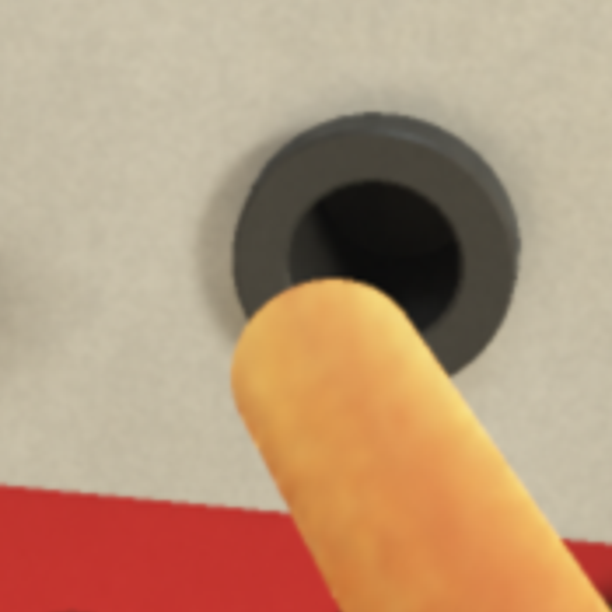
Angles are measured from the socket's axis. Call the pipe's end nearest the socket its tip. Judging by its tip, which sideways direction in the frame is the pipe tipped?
Left

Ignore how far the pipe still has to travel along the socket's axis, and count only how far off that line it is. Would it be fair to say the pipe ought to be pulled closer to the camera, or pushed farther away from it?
pushed
